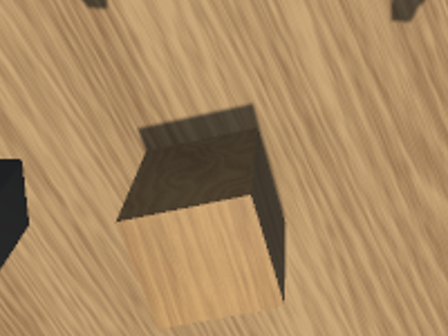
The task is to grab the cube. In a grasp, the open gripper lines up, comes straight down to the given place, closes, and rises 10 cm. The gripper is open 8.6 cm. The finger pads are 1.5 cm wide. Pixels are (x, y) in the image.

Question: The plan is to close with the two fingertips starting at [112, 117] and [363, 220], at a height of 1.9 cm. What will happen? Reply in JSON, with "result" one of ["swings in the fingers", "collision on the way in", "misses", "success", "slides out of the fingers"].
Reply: {"result": "slides out of the fingers"}
